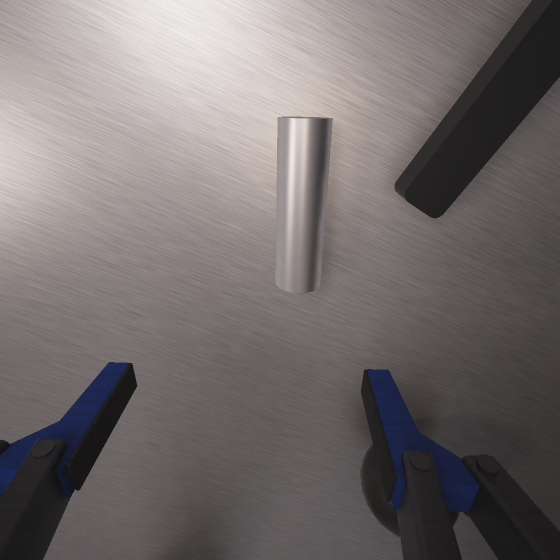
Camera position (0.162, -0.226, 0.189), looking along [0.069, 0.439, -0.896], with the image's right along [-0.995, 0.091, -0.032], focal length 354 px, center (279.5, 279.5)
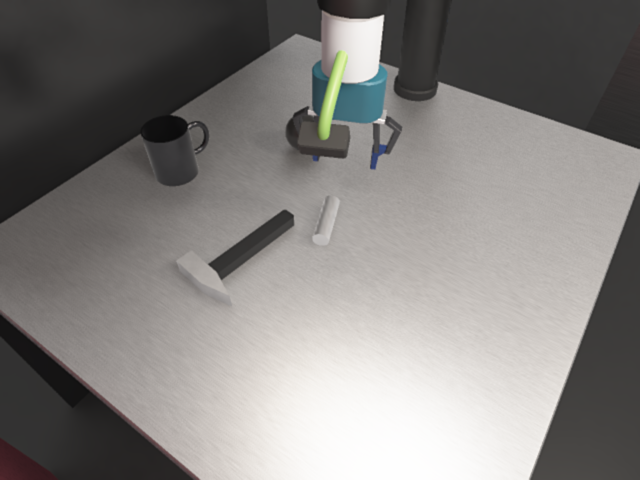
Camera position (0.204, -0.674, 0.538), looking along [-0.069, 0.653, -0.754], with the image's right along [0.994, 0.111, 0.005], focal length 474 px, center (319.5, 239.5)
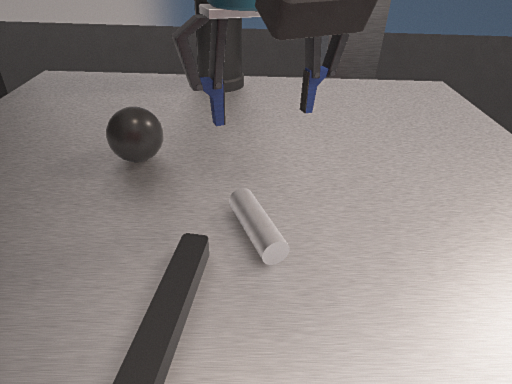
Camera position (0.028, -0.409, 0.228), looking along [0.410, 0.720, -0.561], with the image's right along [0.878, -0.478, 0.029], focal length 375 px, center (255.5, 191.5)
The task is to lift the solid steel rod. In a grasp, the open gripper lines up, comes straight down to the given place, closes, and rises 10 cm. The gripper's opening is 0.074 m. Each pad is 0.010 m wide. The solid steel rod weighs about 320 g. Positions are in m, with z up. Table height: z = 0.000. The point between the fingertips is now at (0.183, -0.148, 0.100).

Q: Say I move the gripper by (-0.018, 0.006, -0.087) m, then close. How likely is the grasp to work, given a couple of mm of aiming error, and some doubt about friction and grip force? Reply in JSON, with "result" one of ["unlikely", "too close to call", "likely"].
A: {"result": "too close to call"}

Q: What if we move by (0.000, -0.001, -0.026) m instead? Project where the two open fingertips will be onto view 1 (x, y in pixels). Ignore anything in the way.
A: (160, 326) and (350, 330)

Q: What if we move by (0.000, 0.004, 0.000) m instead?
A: (138, 384) and (361, 391)

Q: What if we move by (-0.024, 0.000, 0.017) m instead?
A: (192, 411) and (459, 420)

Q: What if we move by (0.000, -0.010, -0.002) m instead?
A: (129, 345) and (361, 351)
